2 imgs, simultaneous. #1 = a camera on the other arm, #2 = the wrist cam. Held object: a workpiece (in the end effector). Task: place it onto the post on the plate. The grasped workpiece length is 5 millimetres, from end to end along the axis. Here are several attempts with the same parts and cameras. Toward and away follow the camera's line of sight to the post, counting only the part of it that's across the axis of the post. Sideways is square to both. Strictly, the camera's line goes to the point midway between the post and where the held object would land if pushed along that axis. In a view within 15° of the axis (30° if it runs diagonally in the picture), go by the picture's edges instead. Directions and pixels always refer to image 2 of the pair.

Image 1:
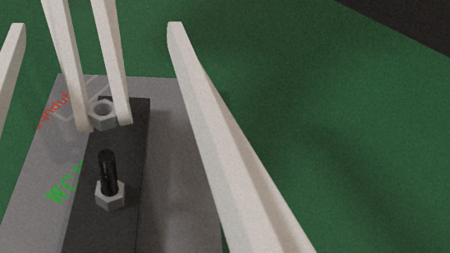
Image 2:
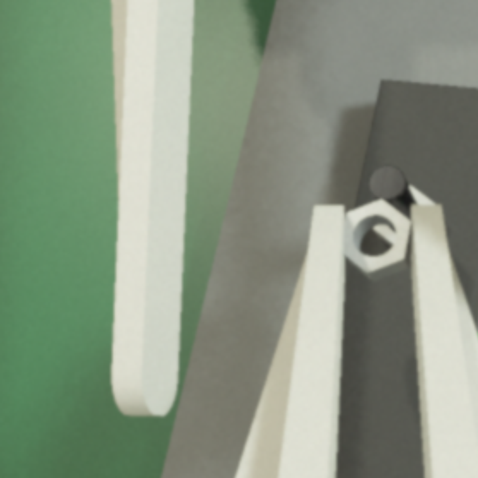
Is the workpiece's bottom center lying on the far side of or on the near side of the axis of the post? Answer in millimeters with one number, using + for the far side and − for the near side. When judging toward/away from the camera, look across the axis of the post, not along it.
-10.3

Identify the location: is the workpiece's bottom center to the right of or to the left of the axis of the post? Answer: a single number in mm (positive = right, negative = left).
-5.5

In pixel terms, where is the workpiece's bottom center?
(381, 246)

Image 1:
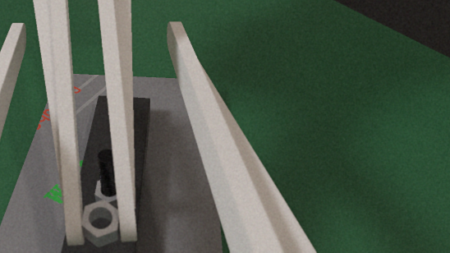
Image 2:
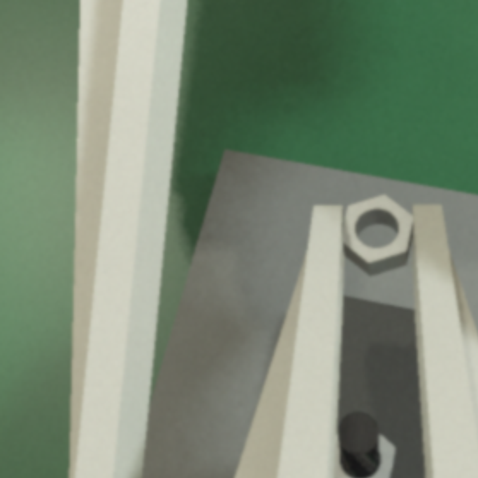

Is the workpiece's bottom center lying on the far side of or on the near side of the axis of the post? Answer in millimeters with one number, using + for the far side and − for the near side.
27.4

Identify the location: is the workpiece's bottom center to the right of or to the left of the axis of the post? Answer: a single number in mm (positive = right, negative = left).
3.8

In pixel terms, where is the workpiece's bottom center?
(378, 243)

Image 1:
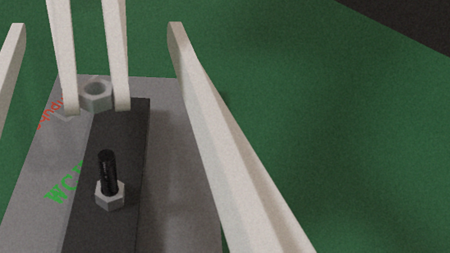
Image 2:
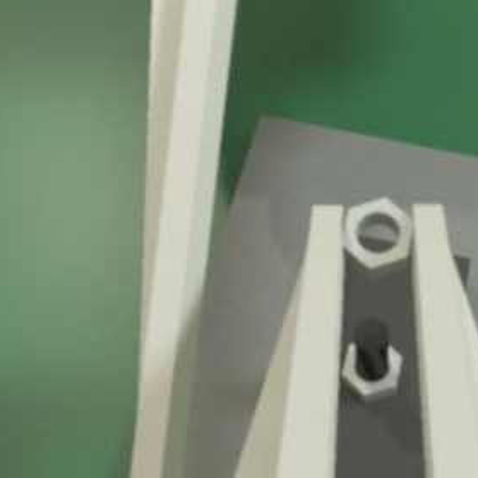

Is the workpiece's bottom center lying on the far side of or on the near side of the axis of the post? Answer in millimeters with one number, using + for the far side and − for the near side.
4.2

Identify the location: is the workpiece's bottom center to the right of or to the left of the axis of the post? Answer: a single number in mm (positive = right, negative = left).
1.3

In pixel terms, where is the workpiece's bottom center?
(378, 245)

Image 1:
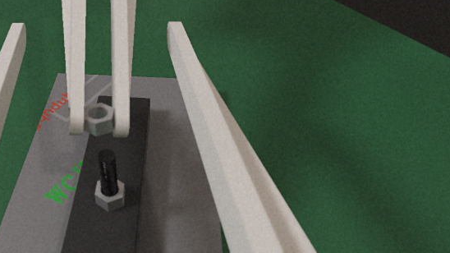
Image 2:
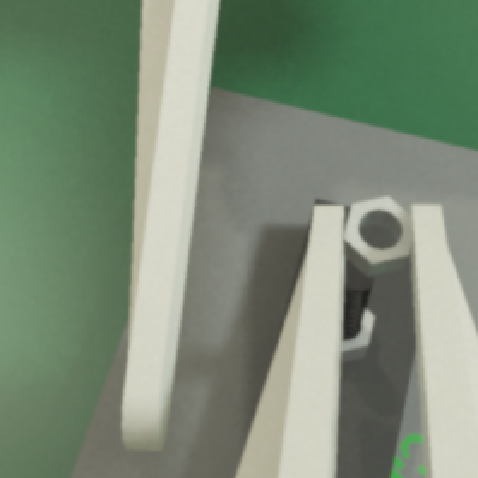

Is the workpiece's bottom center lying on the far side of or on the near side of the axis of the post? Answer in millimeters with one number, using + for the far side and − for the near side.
-1.2

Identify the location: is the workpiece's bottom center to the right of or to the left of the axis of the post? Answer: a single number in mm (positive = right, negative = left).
1.6

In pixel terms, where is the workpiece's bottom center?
(375, 244)

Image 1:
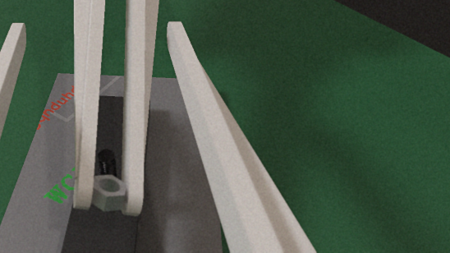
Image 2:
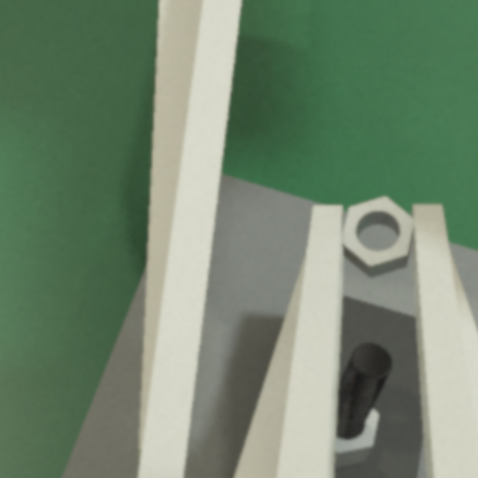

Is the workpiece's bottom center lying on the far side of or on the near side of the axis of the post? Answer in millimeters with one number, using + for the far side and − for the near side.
18.0

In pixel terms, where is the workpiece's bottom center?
(378, 244)
